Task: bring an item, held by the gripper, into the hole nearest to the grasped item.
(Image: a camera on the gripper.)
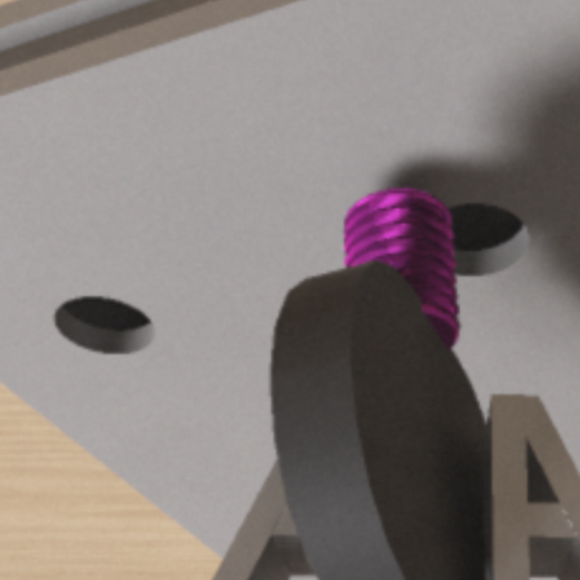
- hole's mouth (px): [472, 241]
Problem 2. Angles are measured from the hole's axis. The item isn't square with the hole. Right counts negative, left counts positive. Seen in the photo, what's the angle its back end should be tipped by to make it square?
3°
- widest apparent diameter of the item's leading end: 106 px
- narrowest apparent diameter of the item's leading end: 66 px
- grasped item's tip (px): [397, 220]
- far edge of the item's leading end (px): [398, 252]
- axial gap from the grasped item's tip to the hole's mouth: 3.1 mm
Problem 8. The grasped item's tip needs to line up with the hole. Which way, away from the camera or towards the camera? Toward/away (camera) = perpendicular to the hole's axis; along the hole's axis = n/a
away
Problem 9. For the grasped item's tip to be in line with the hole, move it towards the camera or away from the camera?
away
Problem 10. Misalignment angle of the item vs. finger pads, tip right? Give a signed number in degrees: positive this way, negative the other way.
-3
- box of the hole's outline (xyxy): [417, 203, 528, 276]
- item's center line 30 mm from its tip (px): [413, 530]
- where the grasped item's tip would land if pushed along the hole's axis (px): [397, 193]
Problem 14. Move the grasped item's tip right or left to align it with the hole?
right
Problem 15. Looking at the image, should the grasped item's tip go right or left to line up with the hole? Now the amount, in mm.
right, 7.0 mm
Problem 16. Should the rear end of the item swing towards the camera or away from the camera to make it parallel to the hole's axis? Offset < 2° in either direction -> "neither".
towards
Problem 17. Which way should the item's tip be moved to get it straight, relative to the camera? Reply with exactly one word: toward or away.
away
